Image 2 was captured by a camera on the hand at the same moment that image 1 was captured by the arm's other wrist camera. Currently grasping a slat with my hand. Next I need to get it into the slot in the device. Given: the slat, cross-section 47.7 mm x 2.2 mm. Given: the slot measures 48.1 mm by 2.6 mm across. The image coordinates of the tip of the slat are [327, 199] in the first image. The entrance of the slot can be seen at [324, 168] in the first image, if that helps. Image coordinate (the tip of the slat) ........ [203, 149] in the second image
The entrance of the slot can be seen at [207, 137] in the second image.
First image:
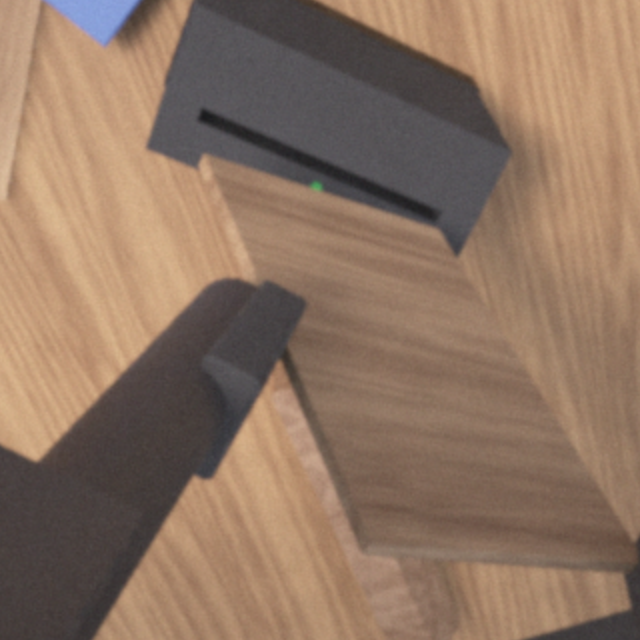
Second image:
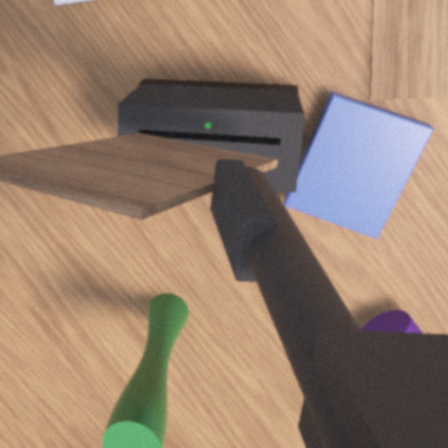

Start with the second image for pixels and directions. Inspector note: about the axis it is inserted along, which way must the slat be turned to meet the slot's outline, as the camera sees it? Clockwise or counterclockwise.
counterclockwise
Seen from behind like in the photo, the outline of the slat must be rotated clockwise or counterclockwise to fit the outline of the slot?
counterclockwise
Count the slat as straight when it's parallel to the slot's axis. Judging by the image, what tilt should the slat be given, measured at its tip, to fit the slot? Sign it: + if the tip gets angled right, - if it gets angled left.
-19.5°
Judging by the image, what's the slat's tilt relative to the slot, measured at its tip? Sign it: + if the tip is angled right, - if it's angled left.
19.5°
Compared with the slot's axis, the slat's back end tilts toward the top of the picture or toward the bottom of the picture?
Up
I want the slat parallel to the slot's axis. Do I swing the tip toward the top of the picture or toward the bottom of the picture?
Up
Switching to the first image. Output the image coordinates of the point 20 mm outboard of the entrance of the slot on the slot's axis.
[329, 206]
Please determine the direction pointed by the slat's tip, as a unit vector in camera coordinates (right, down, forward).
[-0.39, -0.70, 0.60]
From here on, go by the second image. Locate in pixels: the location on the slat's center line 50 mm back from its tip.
[121, 169]
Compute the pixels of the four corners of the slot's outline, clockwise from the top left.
[137, 129], [281, 137], [280, 145], [137, 136]
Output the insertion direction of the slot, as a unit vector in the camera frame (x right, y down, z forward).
[0.24, -0.30, 0.92]
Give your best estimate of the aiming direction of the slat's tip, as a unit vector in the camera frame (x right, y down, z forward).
[0.55, -0.14, 0.82]
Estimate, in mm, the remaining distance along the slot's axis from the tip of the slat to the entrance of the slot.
16.2 mm
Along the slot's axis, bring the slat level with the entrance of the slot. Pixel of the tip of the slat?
[207, 136]
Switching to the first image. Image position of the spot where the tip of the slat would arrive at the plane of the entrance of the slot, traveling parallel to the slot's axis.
[324, 168]
